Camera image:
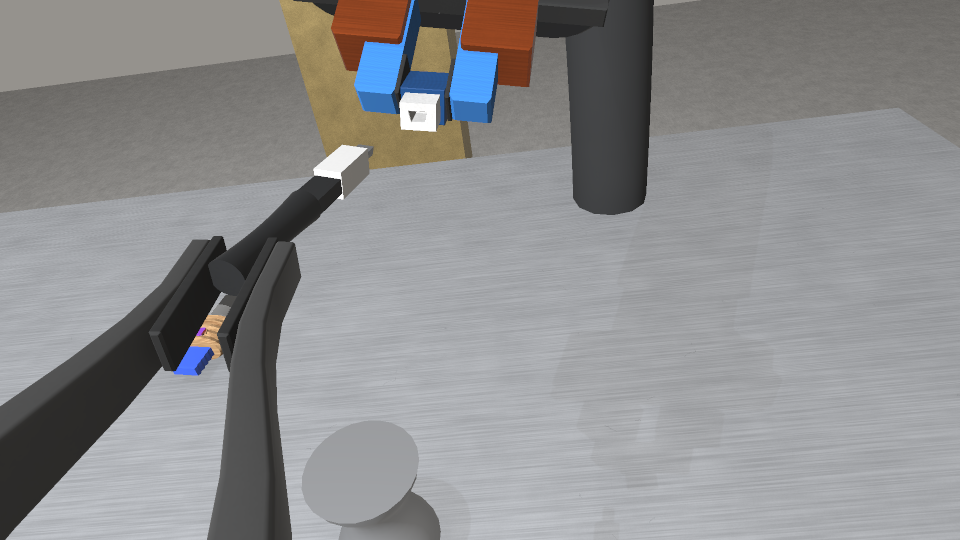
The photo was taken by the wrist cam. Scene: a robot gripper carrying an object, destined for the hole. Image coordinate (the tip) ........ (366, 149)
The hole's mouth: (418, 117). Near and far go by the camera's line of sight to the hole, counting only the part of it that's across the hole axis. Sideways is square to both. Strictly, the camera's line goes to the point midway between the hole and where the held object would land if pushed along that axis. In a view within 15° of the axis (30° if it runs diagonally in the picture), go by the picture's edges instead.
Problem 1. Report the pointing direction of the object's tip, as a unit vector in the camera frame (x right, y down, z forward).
[0.26, -0.54, 0.80]
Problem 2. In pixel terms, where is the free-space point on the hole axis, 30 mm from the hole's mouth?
(398, 158)
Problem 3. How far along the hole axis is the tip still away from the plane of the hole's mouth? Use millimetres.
9.7 mm
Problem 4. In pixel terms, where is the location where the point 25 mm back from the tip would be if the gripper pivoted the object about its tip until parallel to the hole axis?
(344, 187)
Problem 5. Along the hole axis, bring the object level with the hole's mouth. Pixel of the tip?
(374, 136)
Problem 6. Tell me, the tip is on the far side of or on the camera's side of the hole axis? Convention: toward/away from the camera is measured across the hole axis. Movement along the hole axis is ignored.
Far side
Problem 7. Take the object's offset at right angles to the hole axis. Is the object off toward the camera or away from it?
away
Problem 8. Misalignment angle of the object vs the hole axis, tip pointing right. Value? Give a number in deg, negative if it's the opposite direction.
9
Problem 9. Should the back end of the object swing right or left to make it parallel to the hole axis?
Right
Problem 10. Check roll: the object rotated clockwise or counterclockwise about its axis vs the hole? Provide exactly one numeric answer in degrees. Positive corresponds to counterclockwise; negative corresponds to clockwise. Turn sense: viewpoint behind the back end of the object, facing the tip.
0
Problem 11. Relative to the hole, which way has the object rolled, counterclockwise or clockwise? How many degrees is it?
0 degrees
